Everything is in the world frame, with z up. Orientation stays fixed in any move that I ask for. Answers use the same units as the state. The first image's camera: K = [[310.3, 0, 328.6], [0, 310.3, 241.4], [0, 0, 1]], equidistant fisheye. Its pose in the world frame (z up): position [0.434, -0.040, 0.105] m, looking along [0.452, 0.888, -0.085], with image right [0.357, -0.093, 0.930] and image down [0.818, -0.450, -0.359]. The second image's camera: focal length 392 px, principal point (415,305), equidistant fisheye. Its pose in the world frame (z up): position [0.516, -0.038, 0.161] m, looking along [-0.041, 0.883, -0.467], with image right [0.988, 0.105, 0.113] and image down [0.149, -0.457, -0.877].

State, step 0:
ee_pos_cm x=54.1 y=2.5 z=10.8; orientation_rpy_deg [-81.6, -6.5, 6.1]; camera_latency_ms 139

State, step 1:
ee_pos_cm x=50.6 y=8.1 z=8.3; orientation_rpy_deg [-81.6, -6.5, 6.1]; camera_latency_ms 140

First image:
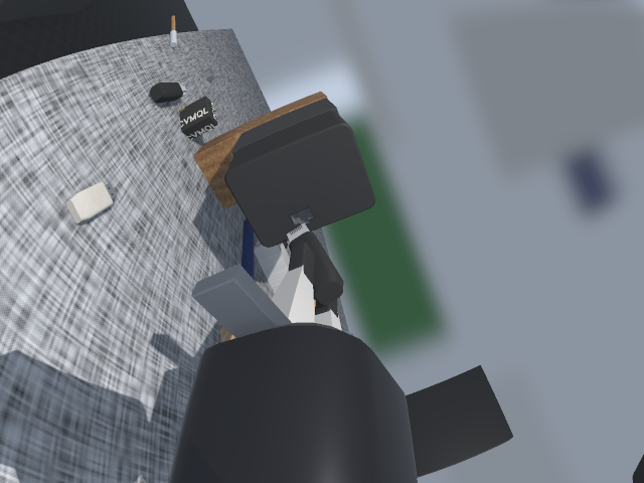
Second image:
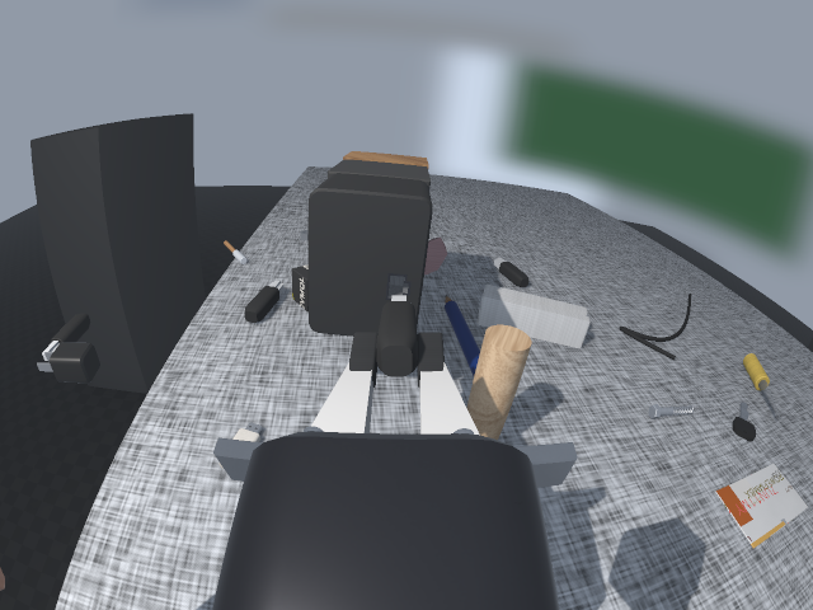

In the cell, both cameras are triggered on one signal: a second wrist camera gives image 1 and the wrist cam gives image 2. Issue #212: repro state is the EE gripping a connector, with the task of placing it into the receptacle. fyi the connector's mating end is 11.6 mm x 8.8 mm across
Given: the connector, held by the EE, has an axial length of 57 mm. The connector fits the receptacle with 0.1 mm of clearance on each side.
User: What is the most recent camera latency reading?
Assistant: 140 ms
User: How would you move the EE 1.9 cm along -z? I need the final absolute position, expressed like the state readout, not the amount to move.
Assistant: x=50.6 y=8.1 z=6.4
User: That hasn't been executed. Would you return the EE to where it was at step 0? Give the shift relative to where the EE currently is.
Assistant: x=3.5 y=-5.6 z=2.5
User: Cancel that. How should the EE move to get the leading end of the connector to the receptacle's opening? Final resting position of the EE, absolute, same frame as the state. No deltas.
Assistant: x=50.2 y=9.3 z=8.7
